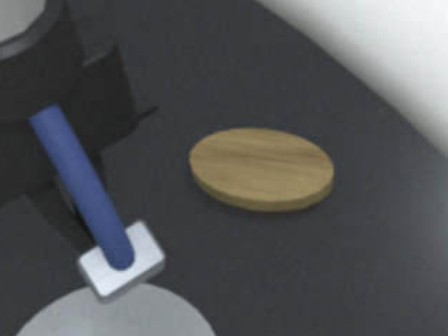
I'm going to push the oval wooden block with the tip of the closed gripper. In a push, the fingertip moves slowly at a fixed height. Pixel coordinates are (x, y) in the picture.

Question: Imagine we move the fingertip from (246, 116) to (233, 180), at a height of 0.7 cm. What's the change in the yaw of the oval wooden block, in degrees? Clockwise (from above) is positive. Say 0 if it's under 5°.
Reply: -44
